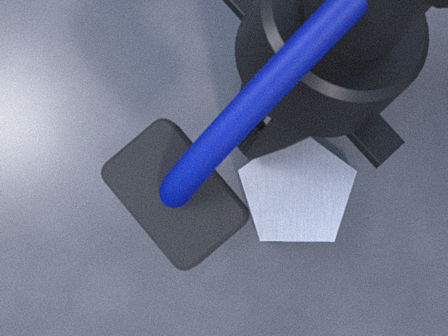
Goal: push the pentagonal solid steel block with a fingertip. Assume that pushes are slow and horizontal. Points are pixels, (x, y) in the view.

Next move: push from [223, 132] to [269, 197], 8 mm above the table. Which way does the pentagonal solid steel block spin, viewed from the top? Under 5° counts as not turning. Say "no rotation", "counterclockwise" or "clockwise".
counterclockwise
